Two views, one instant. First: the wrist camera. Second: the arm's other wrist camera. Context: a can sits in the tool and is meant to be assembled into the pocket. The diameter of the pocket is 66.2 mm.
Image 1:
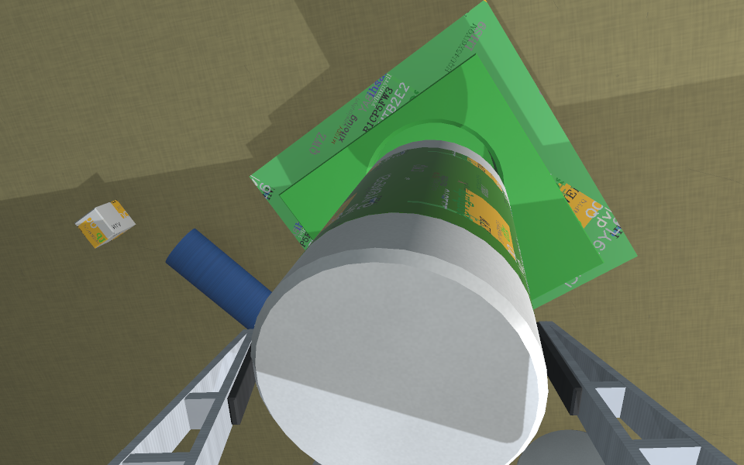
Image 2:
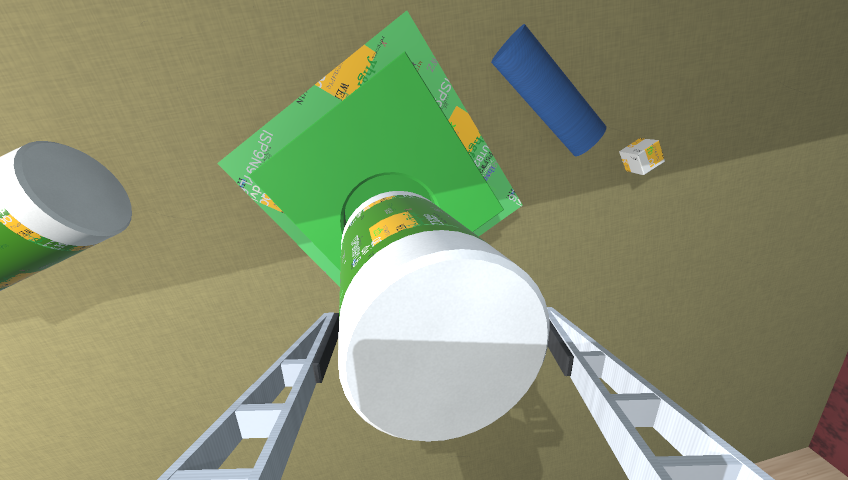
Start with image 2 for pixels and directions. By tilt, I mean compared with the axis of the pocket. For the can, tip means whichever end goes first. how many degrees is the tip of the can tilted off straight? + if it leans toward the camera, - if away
-4°

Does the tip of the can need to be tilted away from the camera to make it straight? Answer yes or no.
no

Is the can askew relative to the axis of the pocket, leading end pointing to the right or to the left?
left
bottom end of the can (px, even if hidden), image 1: [431, 214]
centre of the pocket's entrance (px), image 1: [432, 189]
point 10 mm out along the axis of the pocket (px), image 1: [432, 194]
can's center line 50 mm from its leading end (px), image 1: [418, 268]
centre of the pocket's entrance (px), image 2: [391, 222]
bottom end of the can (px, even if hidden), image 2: [397, 244]
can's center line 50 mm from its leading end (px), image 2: [414, 279]
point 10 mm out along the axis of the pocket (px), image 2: [393, 227]
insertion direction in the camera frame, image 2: [-0.16, -0.36, 0.92]
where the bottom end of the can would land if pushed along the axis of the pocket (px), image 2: [391, 221]
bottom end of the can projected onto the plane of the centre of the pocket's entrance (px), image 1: [432, 191]

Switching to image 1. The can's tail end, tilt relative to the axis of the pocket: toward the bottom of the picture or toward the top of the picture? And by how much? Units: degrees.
down, 4°

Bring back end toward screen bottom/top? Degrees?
Toward screen top, 4°
